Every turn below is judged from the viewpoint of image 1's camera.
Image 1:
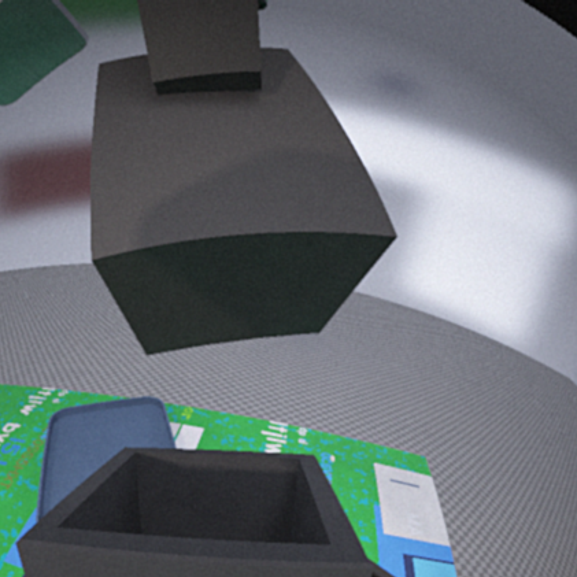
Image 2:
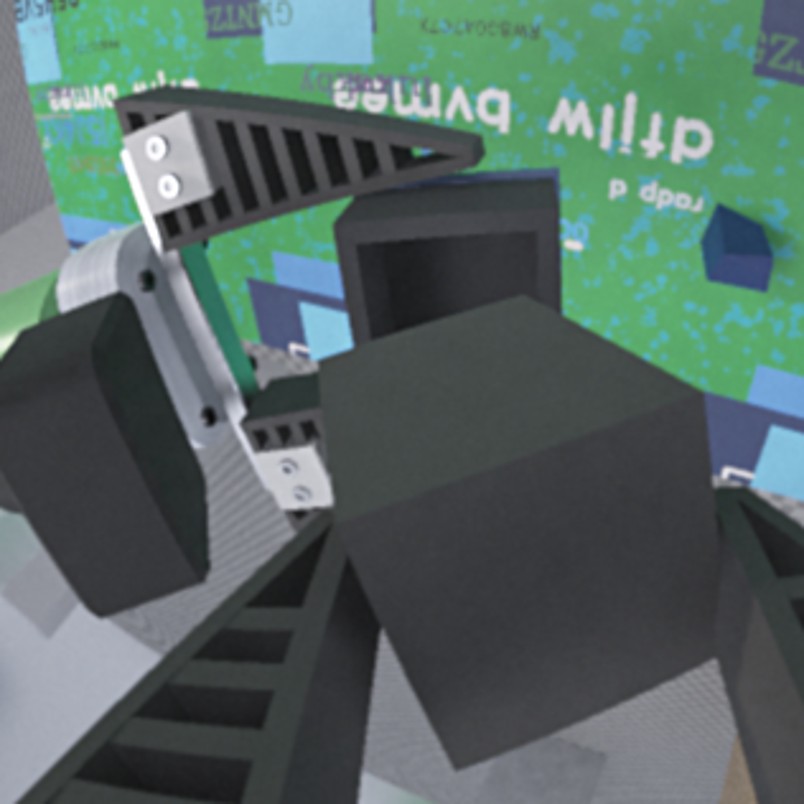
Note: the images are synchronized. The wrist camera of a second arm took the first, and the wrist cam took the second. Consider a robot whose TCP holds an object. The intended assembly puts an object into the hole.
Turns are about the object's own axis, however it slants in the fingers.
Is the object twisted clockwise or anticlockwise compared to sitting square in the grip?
clockwise
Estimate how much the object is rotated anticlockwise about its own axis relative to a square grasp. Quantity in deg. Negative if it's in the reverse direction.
-10
